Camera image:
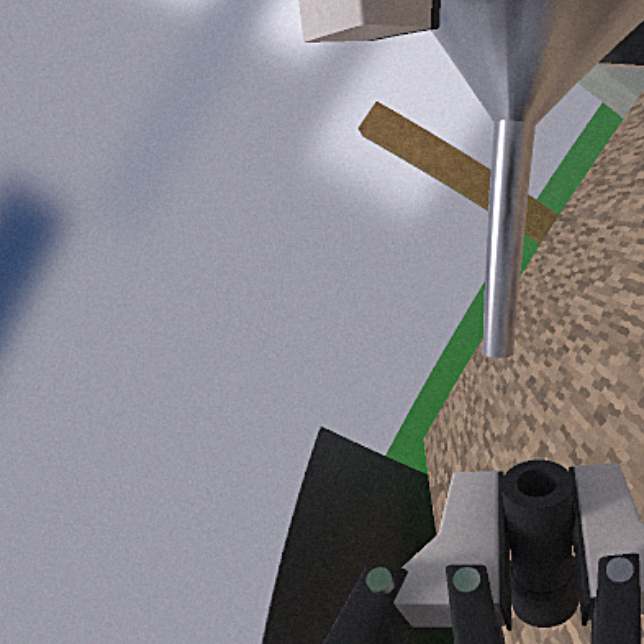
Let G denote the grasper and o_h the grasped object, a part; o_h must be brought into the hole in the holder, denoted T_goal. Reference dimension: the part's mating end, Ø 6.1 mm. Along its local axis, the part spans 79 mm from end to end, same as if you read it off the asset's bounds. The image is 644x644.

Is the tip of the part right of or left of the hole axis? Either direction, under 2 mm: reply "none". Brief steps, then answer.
Leading end at (498, 353), hole at (537, 482)
Gap along the axis ≈ 24.7 mm
Pushed straight in, it lands at (509, 470)
Its miss has a component of 26.2 px left
Scale that way ≈ 5.44 px/mm
Offset = 26.2 / 5.44 = 4.8 mm
So: left
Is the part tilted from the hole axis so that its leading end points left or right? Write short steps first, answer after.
Leading end at (498, 353)
50 mm back along its center line: (523, 36)
If it were straight, that would be at (476, 19)
The difference has a component of 47.1 px right
At about 7.15 px/mm, that's 47.1 / 7.15 = 6.6 mm
Its back end leans asin(6.6 / 50) = 8° that way, so its leading end points left
So: left
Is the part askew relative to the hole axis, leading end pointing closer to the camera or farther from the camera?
closer
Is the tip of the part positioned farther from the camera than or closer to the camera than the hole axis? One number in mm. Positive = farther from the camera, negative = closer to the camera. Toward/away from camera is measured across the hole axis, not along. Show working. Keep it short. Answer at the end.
Leading end at (498, 353), hole at (537, 482)
Gap along the axis ≈ 24.7 mm
Pushed straight in, it lands at (509, 470)
Its miss has a component of 14.1 px farther from the camera
Scale that way ≈ 3.64 px/mm
Offset = 14.1 / 3.64 = 3.9 mm
So: +3.9
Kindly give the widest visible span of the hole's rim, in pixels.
41 px
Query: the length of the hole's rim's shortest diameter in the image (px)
28 px
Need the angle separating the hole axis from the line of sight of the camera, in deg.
47°
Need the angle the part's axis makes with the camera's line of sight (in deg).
73°
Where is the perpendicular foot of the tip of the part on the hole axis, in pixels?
(529, 362)
